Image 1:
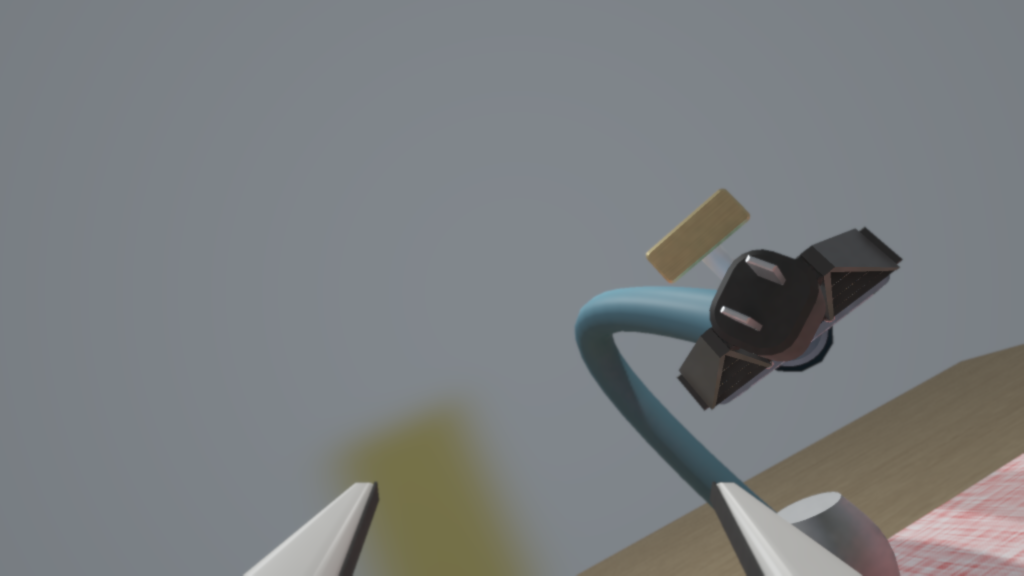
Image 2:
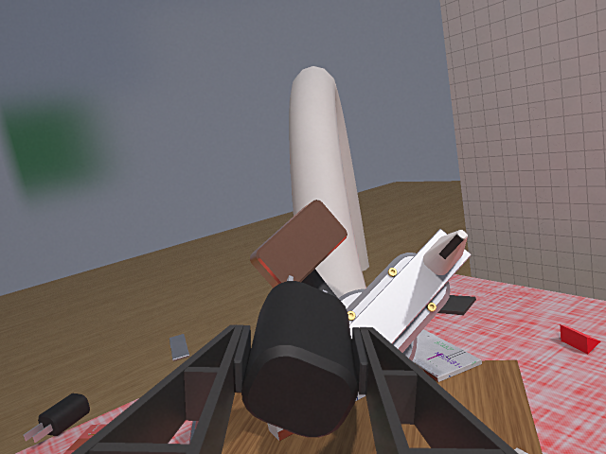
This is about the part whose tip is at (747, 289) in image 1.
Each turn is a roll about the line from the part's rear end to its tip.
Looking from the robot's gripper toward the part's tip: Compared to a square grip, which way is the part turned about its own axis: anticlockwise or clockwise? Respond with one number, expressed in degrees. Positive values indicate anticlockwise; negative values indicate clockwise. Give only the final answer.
-24
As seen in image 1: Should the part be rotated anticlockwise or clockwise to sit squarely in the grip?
Clockwise
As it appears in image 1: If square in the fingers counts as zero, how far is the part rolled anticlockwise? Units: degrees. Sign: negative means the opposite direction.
24
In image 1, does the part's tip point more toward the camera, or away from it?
Toward
